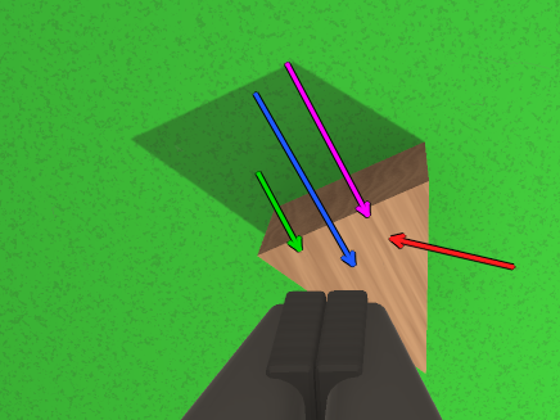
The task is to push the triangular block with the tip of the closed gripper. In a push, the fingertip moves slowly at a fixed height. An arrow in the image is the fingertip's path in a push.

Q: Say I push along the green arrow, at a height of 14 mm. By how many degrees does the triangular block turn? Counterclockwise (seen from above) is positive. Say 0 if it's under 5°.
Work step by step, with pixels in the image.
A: The push goes from [258, 173] to [299, 249].
In the image, it goes mostly down.
The center of mass is at [372, 247]. Projected to the push's height, it's at [373, 239].
The push's line passes left of the center of mass.
Pushing down, left of the center of mass, turns it counterclockwise.
Answer: 33
